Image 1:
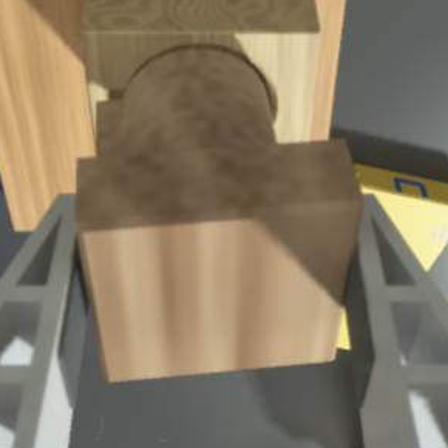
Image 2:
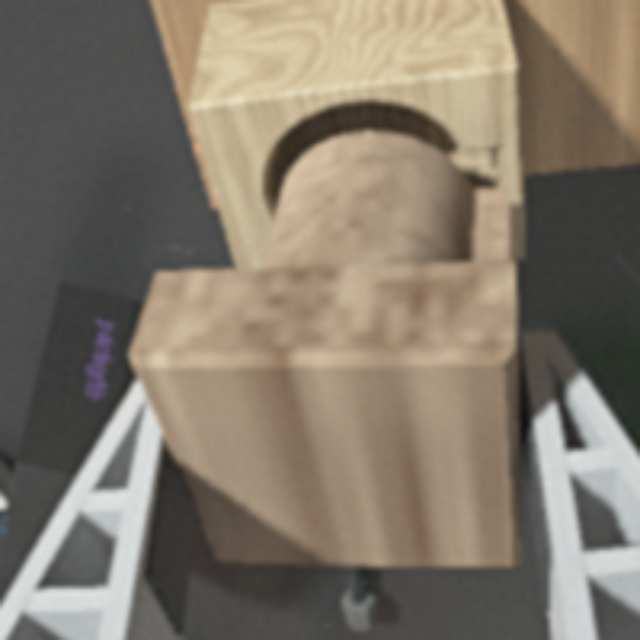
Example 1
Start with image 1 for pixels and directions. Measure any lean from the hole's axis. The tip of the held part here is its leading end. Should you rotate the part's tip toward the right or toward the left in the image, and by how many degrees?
Toward the right, 6°

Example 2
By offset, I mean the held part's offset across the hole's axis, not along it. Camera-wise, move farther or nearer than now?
Farther

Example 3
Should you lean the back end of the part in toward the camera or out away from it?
toward

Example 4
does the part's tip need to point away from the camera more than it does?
yes

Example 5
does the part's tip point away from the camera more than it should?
no

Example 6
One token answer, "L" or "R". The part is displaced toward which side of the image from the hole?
L

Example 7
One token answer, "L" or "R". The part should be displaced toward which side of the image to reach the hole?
R
